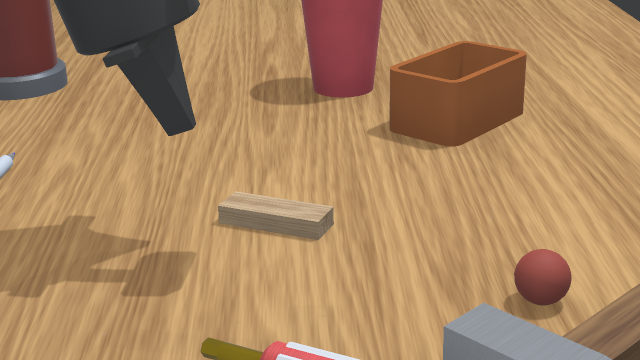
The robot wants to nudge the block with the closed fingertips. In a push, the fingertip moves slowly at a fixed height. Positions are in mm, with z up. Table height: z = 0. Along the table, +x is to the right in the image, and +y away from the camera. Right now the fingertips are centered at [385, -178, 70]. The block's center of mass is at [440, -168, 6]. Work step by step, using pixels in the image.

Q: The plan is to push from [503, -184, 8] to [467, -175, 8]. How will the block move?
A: Center of mass: [275, 214]
Path: [374, 221] to [317, 216]
Looking along the push, its line passes 1 mm left of the center of mass.
That leaves almost no lever to turn it.
Answer: It slides along with almost no turn.
